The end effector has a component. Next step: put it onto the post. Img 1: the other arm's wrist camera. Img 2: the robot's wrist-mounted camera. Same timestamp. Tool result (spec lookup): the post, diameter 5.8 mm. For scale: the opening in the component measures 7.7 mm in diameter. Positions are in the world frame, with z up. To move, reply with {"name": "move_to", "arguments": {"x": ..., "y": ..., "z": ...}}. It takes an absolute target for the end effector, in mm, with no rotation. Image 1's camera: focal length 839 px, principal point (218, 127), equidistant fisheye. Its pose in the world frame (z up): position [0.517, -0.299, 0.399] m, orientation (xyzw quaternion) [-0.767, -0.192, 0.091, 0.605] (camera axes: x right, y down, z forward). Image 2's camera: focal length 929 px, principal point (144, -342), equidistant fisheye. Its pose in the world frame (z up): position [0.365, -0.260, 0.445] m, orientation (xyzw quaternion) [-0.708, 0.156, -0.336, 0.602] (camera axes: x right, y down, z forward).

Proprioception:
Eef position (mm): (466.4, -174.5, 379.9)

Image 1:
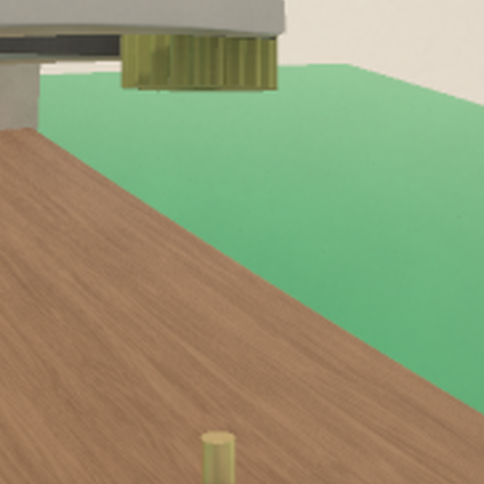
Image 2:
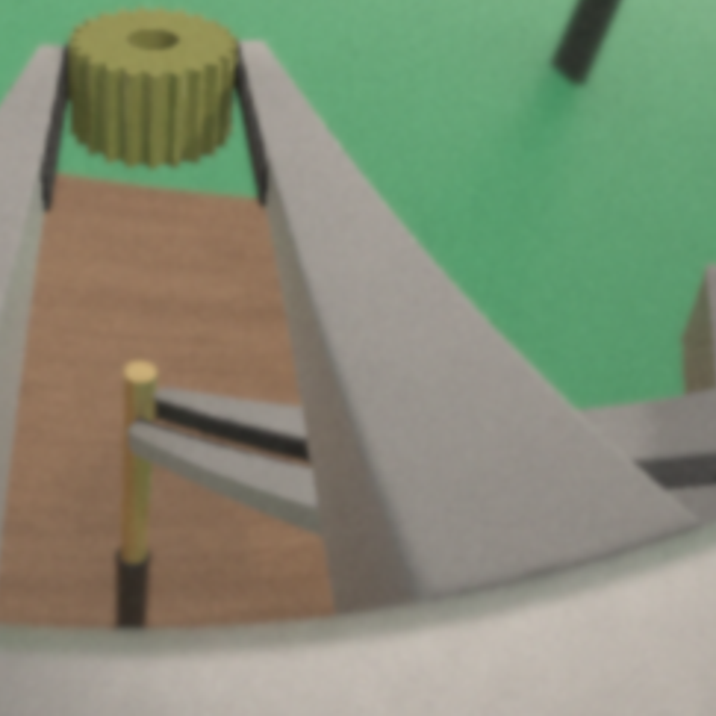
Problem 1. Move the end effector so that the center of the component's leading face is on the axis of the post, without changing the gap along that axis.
{"name": "move_to", "arguments": {"x": 468.5, "y": -171.8, "z": 379.8}}
